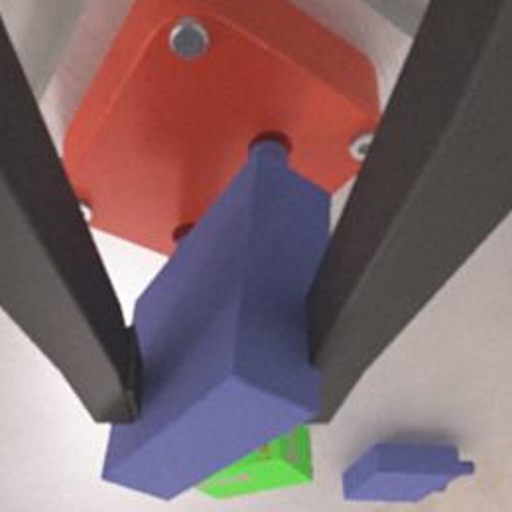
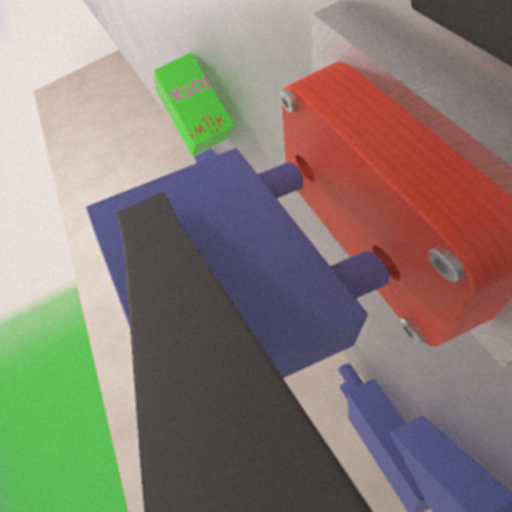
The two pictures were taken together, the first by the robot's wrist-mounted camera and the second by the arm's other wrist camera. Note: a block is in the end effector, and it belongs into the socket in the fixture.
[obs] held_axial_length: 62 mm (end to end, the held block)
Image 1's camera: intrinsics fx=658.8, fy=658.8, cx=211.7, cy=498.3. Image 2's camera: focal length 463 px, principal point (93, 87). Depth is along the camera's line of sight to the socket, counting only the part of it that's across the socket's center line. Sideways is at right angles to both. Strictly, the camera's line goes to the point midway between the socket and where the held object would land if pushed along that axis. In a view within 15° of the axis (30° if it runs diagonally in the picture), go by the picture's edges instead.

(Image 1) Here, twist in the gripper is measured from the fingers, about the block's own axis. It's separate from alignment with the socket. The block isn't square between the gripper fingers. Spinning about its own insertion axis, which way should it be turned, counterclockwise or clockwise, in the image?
counterclockwise

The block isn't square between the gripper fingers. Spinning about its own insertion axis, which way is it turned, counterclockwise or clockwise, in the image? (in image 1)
clockwise

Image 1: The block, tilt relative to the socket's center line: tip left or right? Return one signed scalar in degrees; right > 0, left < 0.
+7

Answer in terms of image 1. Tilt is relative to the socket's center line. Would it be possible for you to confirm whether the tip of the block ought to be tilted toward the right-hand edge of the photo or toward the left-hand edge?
It ought to be tilted toward the left-hand edge.

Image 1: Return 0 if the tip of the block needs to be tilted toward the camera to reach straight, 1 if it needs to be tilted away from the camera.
0

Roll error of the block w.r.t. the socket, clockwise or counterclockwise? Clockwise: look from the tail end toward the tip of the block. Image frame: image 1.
counterclockwise

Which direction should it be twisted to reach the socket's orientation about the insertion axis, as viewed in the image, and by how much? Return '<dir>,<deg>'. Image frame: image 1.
clockwise,2
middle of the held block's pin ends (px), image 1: (227, 206)
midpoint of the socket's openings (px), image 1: (226, 195)
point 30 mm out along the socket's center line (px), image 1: (230, 311)
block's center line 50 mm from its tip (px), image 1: (201, 397)
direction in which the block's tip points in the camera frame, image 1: [0.11, -0.92, 0.38]
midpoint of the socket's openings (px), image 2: (341, 211)
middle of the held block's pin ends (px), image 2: (332, 216)
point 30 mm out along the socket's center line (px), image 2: (243, 259)
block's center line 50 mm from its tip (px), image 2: (164, 287)
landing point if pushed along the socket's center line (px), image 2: (342, 211)
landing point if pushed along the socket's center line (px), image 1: (227, 195)

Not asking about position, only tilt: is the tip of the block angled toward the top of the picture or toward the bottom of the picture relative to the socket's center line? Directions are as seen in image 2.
down

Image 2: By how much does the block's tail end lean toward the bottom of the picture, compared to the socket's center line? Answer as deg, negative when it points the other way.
-3
